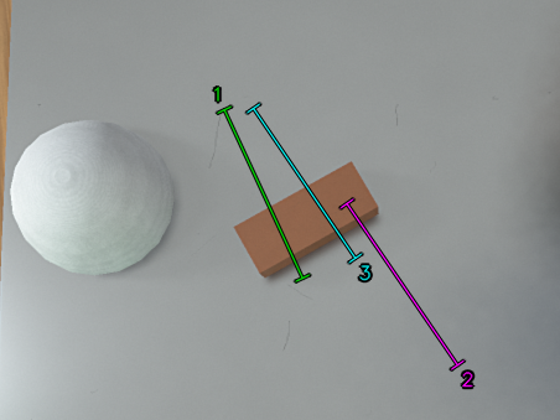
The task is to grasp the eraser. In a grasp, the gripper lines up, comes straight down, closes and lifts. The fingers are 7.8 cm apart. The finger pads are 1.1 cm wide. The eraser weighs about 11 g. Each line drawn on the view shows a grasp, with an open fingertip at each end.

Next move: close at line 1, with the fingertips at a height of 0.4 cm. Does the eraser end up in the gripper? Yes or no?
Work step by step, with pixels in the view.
Open fingertips: [224, 109] and [302, 278]
Way in: clear.
The fingers overlap it by 0.8 cm from their tips.
Width at the pads: 2.4 cm
Once gripped, the pads press on it head-on.
Weight: about 11 g
Center of mass: [307, 220], 1.2 cm horizontally from the middle of where it's gripped
The pads can hold that.
Answer: Yes
